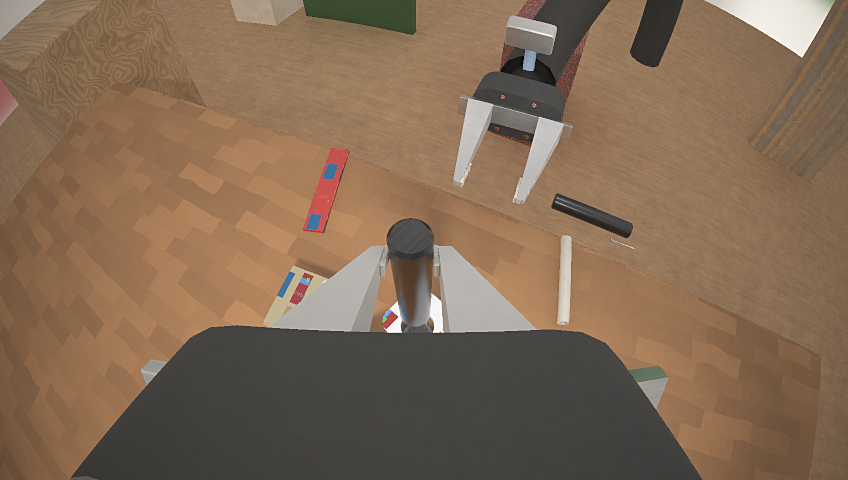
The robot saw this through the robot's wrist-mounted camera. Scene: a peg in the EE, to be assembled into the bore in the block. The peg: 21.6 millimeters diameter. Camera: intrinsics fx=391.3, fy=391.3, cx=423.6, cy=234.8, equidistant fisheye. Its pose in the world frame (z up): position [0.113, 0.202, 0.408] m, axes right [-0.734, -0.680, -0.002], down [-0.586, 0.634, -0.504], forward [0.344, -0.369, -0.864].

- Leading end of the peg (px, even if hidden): [415, 312]
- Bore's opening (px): [417, 325]
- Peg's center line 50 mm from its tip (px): [413, 287]
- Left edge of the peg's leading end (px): [402, 313]
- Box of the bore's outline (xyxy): [400, 309, 434, 341]
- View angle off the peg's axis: 18 deg
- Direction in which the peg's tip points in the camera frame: [0.00, 0.49, 0.87]
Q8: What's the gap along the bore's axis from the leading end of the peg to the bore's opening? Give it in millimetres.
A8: Unclear from this far: probably 9 to 41 mm. A closer look would help.
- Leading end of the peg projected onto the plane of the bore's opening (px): [416, 325]
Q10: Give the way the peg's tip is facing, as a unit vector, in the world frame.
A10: [0.02, -0.01, -1.00]
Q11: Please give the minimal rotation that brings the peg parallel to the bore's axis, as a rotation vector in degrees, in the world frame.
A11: [1, 1, 0]
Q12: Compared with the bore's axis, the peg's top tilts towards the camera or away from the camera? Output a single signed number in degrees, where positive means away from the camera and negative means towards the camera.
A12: -1
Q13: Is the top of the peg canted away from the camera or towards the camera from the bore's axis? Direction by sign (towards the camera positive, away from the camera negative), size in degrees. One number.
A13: 1
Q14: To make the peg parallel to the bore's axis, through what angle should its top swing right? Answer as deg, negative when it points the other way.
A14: 0
